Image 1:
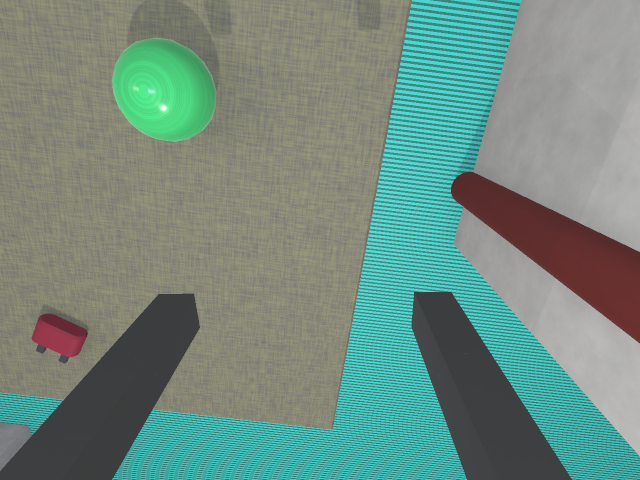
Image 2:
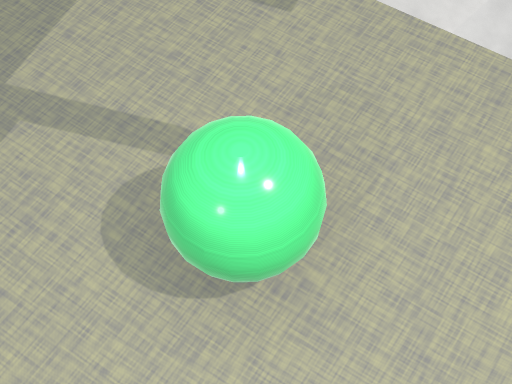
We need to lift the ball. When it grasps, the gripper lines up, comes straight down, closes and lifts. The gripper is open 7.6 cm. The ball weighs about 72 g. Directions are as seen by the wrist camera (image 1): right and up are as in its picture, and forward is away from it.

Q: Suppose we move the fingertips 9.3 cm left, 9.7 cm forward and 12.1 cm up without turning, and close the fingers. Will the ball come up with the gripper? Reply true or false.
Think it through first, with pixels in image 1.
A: Open fingertips: (104, 89) and (222, 86)
Their height above the table: 3.6 cm
Way in: clear.
The fingers overlap it by 2.5 cm from their tips.
Width at the pads: 5.9 cm
Once gripped, the pads press on it about 10° from head-on.
Weight: about 72 g
Center of mass: (167, 92), 0.3 cm horizontally from the middle of where it's gripped
The pads can hold that.
Answer: true
